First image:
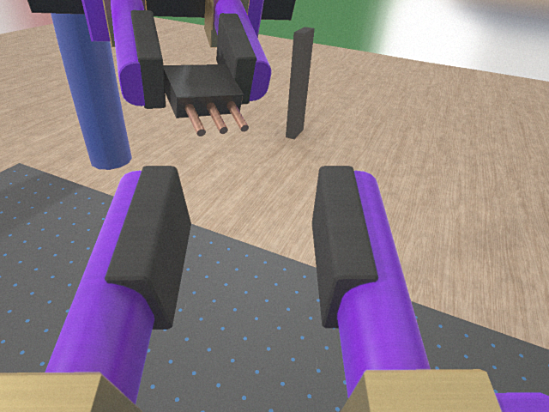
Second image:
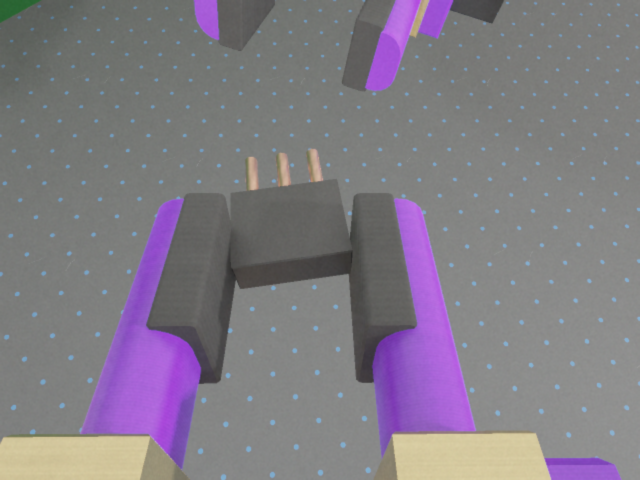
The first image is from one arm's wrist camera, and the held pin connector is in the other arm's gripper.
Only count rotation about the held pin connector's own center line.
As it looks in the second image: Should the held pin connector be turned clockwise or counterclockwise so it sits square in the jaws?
Clockwise

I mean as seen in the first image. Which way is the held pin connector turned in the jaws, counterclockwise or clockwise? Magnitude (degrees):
Clockwise, 4 deg
